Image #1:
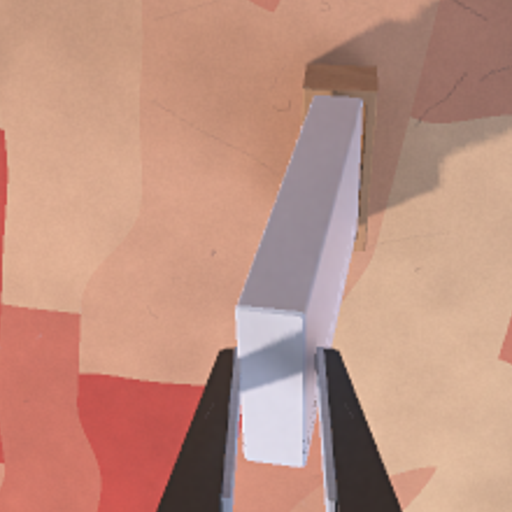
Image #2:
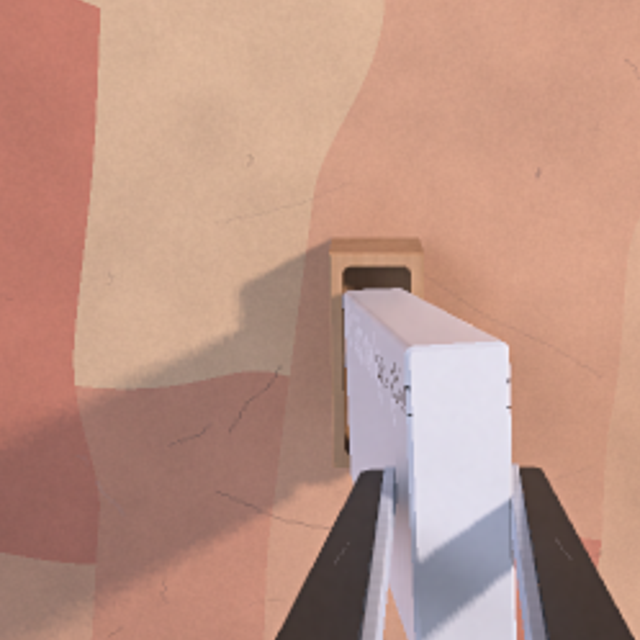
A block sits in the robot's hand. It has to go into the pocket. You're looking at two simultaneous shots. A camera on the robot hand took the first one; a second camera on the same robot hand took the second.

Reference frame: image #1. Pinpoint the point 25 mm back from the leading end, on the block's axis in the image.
[320, 220]
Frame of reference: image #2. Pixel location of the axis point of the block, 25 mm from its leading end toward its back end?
[395, 409]
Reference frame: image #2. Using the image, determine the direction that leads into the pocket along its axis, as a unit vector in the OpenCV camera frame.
[-0.11, -0.23, 0.97]
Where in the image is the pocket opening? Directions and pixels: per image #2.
[377, 363]
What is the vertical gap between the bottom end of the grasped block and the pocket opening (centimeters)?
0.28
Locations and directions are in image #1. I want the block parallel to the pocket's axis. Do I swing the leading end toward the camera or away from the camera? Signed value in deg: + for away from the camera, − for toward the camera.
7.0
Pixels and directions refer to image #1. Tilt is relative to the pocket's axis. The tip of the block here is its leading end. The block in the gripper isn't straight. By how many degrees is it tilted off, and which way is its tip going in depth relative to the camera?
7.0°, tip toward the camera
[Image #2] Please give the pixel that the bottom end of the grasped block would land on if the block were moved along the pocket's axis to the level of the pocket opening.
[377, 380]
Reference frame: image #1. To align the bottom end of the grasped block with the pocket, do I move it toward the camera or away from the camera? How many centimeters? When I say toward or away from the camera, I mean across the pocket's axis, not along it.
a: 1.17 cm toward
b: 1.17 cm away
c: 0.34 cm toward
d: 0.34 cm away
d
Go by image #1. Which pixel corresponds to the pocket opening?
[335, 174]
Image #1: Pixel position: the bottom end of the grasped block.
[336, 165]
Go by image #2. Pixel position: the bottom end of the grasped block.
[377, 384]
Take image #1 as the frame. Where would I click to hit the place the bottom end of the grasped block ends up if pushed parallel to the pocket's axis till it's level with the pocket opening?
[336, 161]
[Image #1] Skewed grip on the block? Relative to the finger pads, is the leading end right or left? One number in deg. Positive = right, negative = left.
10.7
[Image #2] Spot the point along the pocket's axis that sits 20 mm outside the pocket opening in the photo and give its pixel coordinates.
[378, 394]
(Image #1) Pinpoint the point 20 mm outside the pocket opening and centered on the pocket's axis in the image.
[333, 208]
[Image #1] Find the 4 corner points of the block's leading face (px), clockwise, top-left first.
[315, 96], [360, 99], [355, 228], [314, 225]
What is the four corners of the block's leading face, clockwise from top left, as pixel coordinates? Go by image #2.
[345, 293], [401, 290], [408, 472], [353, 477]
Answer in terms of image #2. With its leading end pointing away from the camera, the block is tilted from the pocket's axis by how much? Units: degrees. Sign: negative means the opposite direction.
6.9
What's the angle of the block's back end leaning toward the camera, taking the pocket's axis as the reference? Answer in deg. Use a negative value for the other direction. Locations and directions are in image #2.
6.9
